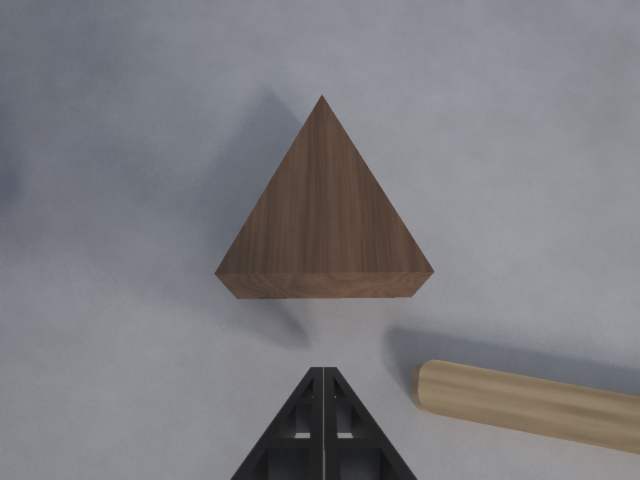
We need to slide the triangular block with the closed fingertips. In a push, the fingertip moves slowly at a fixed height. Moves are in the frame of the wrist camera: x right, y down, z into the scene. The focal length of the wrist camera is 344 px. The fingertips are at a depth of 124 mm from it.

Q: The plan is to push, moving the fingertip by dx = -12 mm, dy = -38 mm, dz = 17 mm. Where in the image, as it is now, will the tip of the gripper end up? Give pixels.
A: (293, 263)

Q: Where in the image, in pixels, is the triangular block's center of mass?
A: (323, 223)

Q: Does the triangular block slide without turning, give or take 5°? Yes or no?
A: No
